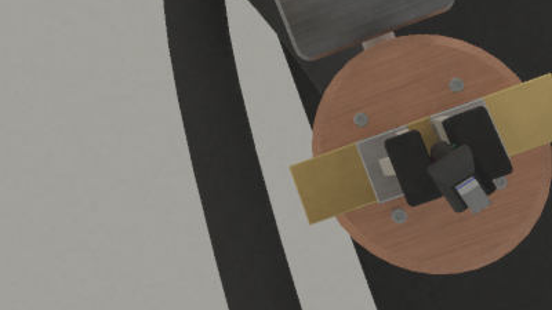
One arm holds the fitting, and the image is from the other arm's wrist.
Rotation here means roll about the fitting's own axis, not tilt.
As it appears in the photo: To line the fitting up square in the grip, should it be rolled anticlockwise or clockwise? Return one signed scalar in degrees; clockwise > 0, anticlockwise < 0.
12
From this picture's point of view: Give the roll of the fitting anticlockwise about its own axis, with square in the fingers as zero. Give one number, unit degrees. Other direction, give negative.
12
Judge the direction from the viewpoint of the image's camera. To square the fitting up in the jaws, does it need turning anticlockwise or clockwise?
Clockwise
